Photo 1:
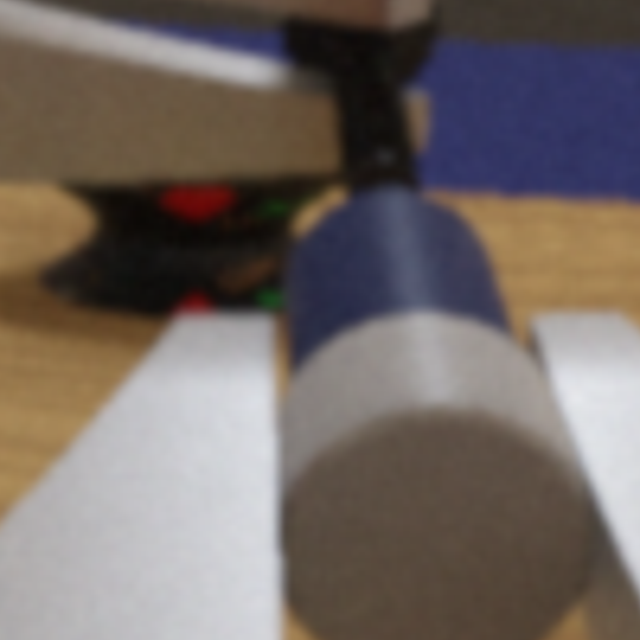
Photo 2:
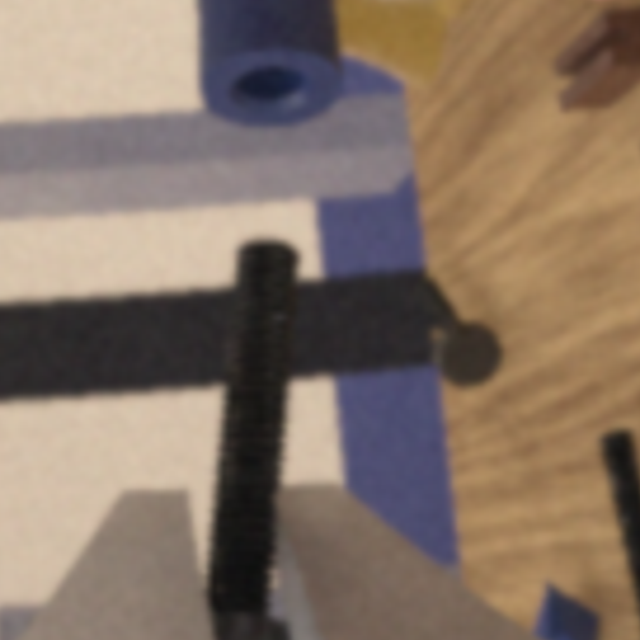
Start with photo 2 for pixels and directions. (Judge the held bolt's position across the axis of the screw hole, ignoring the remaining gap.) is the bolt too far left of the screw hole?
yes
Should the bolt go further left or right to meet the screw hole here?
right
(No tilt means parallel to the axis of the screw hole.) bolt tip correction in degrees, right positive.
-7
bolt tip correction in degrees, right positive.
-7
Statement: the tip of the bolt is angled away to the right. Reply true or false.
true
